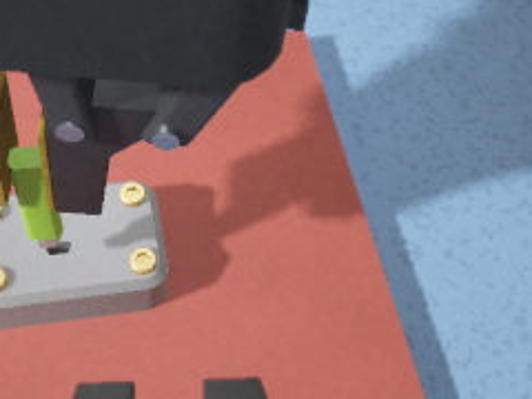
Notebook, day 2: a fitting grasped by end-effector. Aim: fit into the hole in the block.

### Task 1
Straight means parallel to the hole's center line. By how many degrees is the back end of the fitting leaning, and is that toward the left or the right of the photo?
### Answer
3°, toward the left.
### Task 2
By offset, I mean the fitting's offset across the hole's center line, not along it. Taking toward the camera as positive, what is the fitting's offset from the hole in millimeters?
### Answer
4.6 mm
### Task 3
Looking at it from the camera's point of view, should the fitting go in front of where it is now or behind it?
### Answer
behind
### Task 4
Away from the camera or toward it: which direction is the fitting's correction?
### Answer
Away from the camera.
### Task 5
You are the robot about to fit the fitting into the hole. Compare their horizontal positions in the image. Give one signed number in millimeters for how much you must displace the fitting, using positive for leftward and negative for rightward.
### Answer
-1.9 mm
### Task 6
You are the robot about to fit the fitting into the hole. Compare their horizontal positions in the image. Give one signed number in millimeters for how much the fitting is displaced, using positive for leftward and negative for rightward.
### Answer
+1.9 mm
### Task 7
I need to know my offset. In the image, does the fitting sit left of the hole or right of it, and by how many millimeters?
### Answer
Left of it, 1.9 mm
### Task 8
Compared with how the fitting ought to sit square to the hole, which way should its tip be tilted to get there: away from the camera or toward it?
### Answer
Away from the camera
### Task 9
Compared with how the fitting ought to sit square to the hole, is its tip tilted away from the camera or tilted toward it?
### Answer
Toward it
